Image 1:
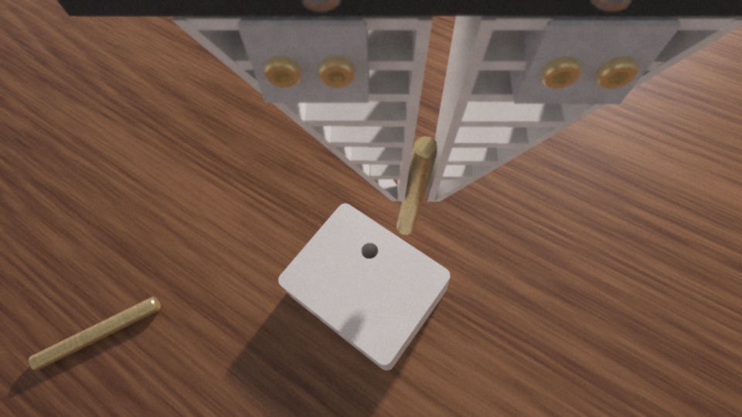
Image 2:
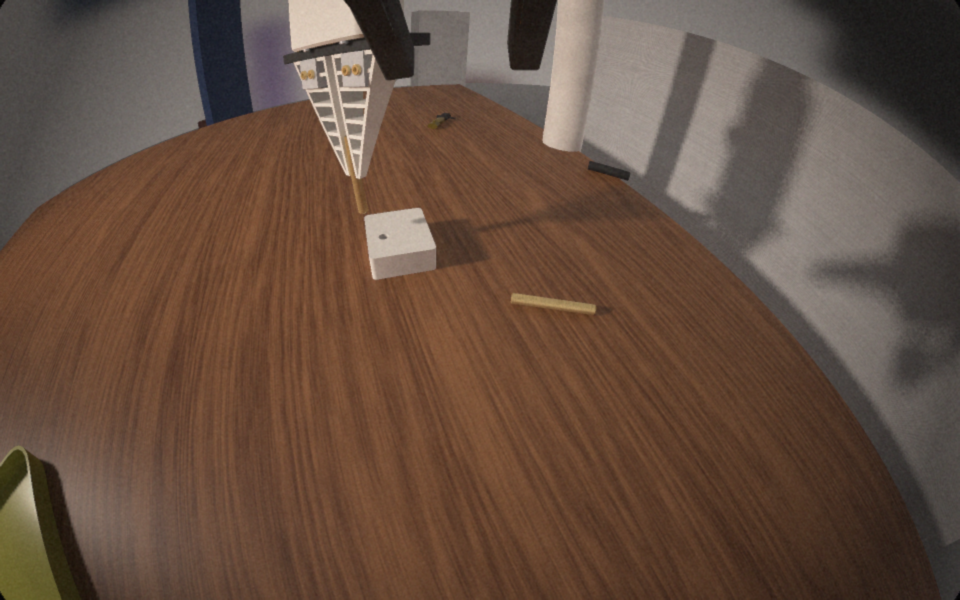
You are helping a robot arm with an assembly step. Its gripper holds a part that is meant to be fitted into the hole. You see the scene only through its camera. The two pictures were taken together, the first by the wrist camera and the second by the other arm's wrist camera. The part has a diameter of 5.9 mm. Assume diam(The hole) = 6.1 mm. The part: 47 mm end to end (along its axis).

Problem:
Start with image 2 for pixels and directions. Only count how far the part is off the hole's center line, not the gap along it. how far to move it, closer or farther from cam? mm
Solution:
closer, 9 mm
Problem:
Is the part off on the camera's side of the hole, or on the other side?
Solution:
the other side
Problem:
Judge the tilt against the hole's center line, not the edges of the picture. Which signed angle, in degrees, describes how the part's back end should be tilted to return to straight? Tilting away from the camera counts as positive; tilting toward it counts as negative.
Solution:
-5°
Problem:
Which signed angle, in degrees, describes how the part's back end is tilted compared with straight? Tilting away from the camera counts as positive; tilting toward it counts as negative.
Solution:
+5°
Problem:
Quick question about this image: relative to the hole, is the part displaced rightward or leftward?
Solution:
It's displaced leftward.
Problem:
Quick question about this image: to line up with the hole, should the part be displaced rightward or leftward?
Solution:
It should be displaced rightward.
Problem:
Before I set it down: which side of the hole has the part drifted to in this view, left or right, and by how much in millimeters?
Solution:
Left, 10 millimeters
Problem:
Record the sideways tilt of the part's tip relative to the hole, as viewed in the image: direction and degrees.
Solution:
Right, 4°
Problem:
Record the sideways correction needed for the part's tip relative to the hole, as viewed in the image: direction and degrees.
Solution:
Left, 4°
